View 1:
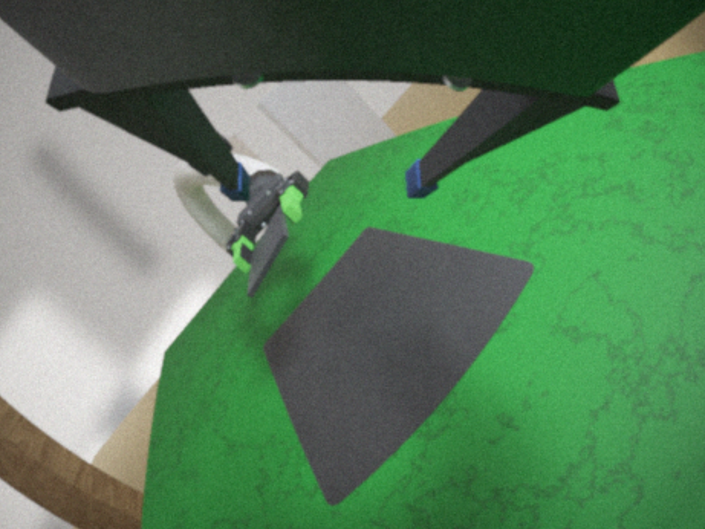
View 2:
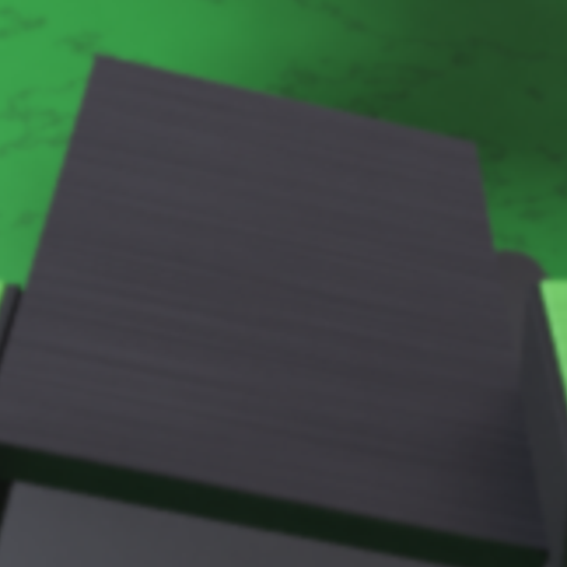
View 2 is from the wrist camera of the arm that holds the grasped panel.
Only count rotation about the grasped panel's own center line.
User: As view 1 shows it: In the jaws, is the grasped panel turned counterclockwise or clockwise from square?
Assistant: Counterclockwise
